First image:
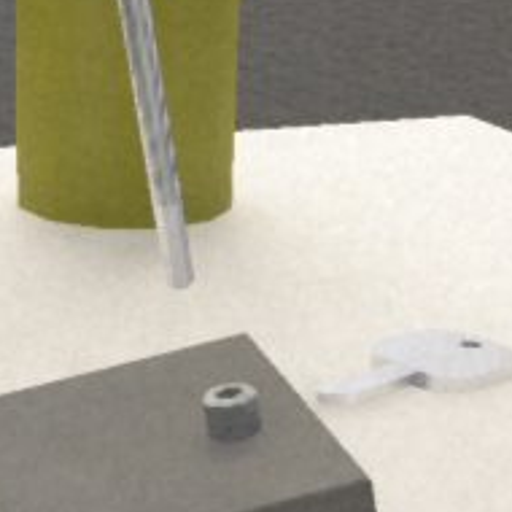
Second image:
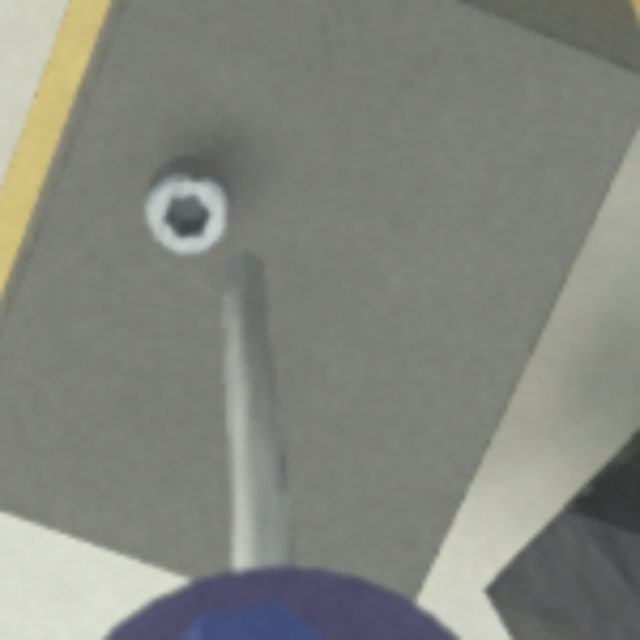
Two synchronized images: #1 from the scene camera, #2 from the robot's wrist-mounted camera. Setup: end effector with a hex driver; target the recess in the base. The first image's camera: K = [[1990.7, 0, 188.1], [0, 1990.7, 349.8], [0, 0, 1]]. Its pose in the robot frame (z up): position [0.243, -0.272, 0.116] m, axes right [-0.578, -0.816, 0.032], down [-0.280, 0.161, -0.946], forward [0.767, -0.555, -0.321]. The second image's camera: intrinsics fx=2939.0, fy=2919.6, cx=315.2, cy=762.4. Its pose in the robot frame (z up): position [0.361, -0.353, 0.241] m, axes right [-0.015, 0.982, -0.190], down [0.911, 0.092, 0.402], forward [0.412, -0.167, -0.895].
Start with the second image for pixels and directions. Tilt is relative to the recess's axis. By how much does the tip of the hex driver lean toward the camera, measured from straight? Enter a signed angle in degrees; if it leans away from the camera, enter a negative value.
-5°

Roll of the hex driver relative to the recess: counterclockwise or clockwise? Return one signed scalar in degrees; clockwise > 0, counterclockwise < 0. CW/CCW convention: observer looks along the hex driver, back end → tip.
-23

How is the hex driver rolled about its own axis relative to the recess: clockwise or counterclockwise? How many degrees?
23° counterclockwise

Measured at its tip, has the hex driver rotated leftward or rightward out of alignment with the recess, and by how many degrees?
Leftward, 2°

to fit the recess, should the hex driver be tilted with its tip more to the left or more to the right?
right

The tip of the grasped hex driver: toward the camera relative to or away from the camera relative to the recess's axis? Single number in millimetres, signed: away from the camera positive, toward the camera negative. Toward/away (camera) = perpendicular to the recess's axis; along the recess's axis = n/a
-2

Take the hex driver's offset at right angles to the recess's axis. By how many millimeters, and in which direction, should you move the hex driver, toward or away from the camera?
2 mm away from the camera
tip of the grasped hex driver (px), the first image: (180,284)
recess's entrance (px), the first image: (228,392)
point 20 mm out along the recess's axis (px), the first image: (198,227)
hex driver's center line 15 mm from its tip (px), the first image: (159,157)
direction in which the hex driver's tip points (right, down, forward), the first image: [0.15, 0.88, 0.45]
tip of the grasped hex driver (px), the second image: (243,271)
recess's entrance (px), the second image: (187,217)
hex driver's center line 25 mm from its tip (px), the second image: (251,375)
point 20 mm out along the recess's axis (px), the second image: (176,313)
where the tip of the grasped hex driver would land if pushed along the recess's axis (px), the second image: (247,201)
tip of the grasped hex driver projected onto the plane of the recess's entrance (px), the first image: (204,408)
